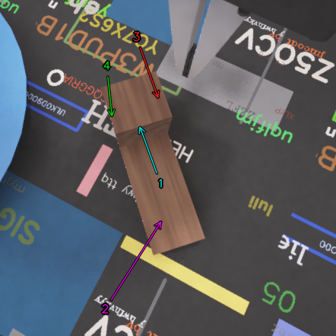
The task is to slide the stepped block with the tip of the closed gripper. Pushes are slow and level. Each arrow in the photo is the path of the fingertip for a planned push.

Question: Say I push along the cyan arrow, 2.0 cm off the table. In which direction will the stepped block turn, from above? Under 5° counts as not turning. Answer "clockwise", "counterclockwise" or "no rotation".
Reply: no rotation
